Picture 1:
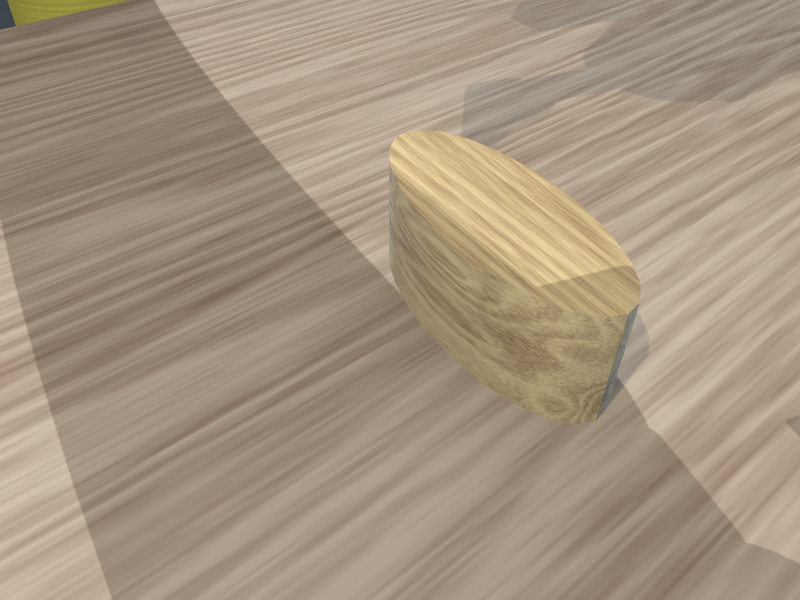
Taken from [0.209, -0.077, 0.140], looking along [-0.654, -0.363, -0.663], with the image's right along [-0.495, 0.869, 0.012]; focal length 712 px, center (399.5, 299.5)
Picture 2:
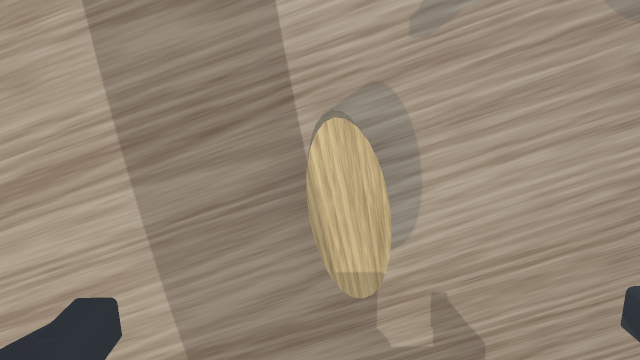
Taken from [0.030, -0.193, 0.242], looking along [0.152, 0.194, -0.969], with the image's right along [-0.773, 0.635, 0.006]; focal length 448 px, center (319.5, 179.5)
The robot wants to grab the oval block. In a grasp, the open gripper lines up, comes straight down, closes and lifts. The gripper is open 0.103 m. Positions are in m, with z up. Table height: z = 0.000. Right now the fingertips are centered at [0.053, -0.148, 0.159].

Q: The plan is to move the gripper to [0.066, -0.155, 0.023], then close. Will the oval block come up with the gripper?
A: Yes.

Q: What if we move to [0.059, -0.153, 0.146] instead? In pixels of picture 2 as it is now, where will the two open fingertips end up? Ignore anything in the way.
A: [112, 286] and [551, 277]

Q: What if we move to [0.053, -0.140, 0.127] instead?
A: [189, 271] and [557, 263]

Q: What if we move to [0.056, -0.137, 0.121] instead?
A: [193, 277] and [544, 269]

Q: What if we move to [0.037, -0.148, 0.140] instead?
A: [201, 236] and [626, 227]
